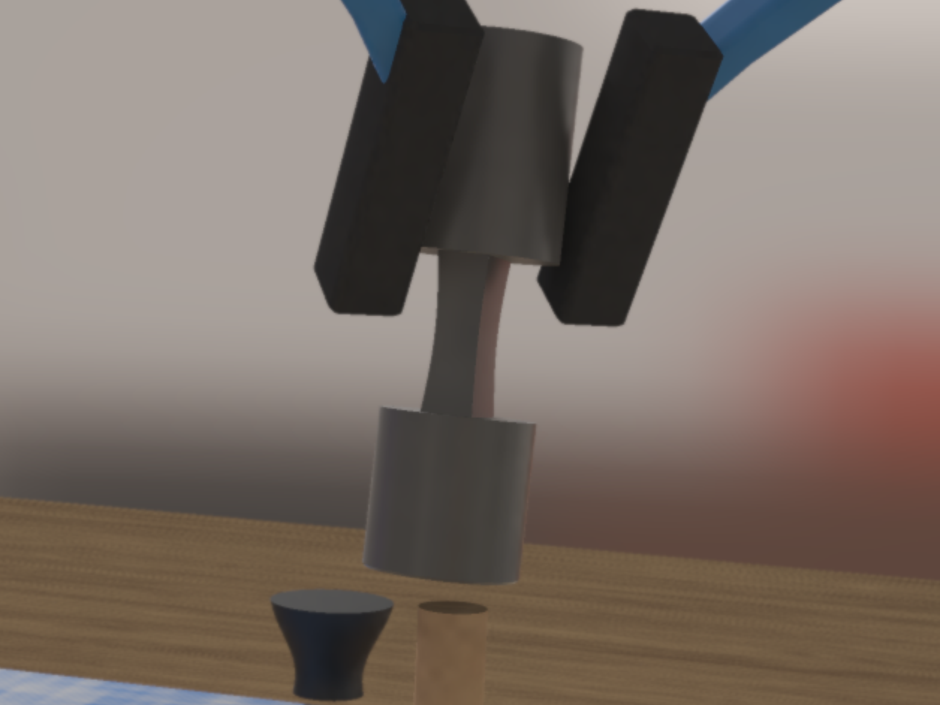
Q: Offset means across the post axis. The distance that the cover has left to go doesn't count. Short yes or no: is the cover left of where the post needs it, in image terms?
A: Yes
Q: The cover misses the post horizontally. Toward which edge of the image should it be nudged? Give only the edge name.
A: right
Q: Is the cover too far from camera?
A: Yes
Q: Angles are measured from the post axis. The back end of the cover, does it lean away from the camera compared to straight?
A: Yes
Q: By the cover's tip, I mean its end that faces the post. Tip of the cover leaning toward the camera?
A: Yes
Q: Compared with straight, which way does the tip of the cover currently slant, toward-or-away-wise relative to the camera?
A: Toward the camera
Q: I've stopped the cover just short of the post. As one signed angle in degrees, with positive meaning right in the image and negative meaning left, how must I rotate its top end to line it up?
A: -4°
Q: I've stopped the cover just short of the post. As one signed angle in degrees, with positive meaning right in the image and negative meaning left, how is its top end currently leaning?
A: 4°
